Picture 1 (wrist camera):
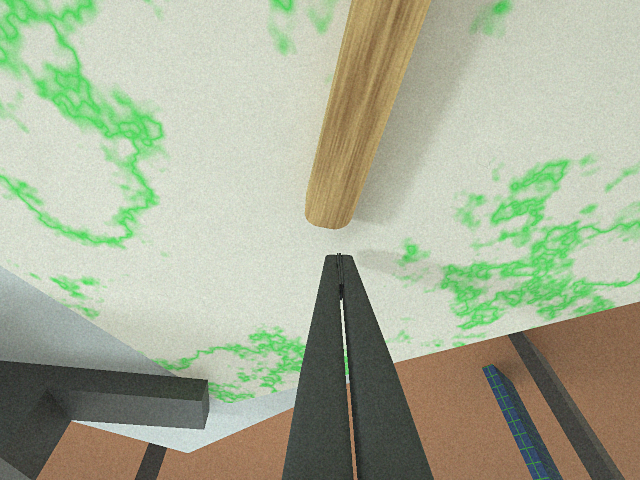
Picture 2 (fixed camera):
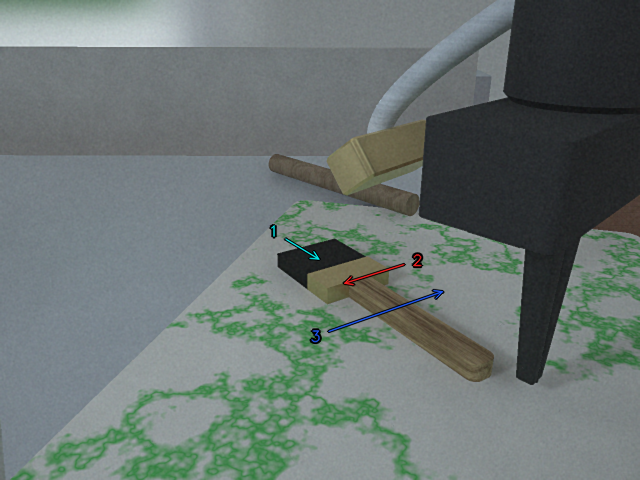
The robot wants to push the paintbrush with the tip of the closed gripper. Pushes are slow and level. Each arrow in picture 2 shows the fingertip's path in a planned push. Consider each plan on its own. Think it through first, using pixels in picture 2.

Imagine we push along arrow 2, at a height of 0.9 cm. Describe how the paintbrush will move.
Center of mass: (359, 286)
Path: (404, 264) to (344, 283)
Looking along the push, its line passes 0.6 cm right of the center of mass.
Pushing on the right turns it counterclockwise.
Answer: It slides, and turns counterclockwise by about 20° (seen from above).

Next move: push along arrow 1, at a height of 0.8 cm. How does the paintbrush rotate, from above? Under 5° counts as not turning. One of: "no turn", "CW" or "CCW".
Center of mass: (359, 286)
Path: (285, 239) to (318, 259)
The line of the push goes through the center of mass.
That leaves almost no lever to turn it.
Answer: no turn
